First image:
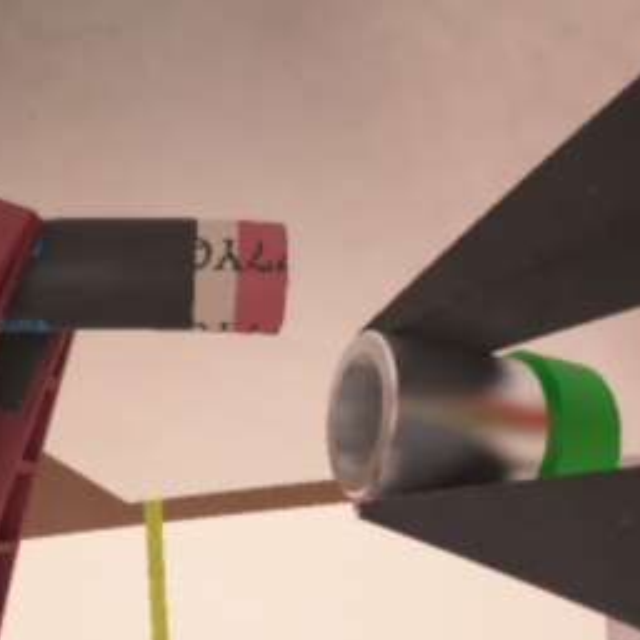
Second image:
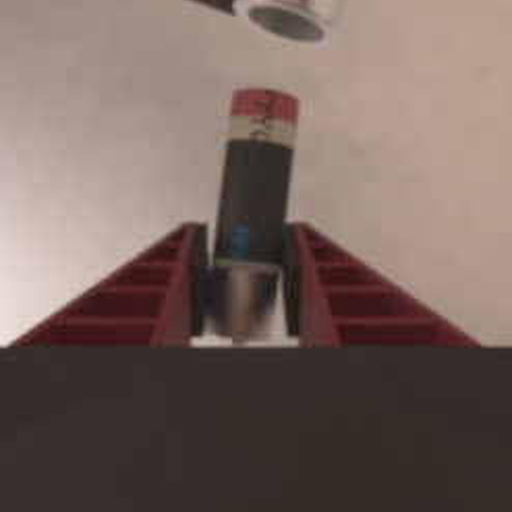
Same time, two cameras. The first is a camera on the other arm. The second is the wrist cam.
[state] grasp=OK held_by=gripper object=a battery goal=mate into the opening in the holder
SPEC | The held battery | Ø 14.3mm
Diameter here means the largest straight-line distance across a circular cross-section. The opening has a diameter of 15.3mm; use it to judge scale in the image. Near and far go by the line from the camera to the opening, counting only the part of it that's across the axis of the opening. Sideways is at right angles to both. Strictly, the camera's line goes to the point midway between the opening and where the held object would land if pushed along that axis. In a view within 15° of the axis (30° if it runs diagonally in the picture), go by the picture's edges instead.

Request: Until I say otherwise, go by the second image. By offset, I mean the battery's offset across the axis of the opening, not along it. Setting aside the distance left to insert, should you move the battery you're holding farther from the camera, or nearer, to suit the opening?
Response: Nearer
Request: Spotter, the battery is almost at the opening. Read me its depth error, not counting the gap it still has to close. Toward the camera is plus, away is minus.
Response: -15.9 mm
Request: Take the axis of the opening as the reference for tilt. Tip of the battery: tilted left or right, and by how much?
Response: Left by 11°
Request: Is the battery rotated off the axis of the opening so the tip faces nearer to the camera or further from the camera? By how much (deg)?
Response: further, 2°
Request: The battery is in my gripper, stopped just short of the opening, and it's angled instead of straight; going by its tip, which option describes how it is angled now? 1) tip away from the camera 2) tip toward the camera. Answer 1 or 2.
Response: 1
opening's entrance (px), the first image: (356, 412)
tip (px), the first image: (282, 279)
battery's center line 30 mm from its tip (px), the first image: (38, 274)
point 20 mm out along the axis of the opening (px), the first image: (198, 396)
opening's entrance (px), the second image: (285, 25)
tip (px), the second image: (266, 96)
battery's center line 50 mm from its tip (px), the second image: (236, 337)
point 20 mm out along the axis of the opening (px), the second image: (253, 124)
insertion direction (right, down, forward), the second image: [0.31, -0.95, 0.08]
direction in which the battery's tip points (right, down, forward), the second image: [0.12, -0.99, 0.11]
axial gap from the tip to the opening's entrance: 10.6 mm
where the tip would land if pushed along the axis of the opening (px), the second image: (281, 50)
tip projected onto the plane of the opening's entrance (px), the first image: (360, 292)
